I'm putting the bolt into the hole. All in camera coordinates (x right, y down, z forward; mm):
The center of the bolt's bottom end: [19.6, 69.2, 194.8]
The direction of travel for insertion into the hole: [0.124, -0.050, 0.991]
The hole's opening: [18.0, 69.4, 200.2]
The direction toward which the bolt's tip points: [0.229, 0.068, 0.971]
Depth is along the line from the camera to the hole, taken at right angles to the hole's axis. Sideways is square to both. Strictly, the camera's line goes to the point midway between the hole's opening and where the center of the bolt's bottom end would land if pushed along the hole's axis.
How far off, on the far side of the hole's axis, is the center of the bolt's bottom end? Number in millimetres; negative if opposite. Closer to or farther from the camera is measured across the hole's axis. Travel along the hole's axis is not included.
-1

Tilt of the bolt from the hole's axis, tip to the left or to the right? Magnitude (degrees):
7° right

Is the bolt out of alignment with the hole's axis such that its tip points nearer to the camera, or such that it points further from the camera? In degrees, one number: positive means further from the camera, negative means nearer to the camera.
6

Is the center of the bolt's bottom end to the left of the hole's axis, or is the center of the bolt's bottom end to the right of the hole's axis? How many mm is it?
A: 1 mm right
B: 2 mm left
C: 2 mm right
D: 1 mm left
C
